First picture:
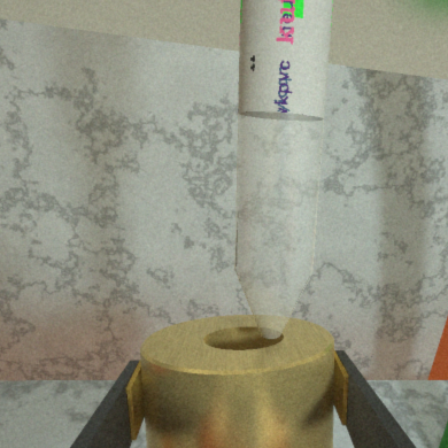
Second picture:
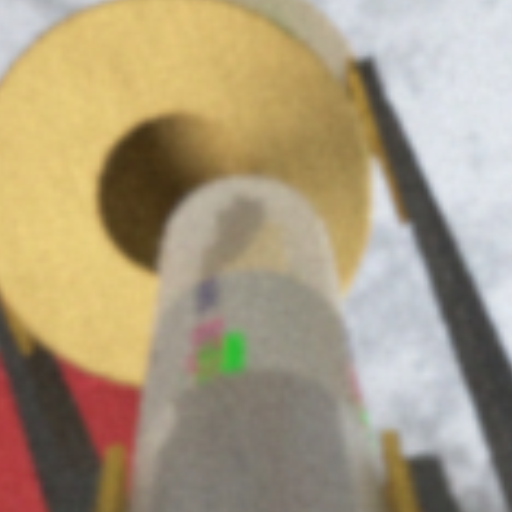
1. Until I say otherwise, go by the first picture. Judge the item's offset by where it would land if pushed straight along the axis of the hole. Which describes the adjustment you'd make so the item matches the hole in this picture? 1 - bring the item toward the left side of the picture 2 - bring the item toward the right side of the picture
1
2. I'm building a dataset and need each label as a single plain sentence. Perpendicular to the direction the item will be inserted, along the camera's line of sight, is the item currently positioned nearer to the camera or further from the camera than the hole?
It is positioned nearer to the camera.
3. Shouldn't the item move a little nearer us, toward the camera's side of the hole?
No
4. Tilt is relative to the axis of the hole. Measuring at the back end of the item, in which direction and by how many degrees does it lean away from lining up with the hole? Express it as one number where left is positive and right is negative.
-3°
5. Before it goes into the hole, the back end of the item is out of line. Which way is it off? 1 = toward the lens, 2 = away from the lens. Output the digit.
1
